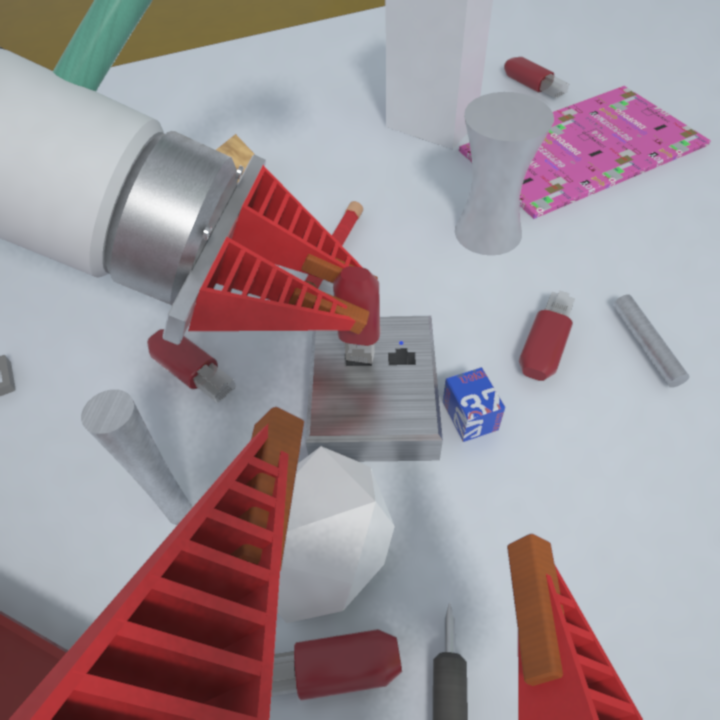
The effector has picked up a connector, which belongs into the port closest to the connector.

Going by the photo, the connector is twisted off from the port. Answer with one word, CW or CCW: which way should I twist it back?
CCW
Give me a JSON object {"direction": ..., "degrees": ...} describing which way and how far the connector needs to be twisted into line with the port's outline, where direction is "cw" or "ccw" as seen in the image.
{"direction": "ccw", "degrees": 11}
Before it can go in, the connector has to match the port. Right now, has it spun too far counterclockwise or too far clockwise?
clockwise
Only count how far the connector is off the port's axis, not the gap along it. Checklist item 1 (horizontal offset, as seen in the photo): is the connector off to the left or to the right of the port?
Right
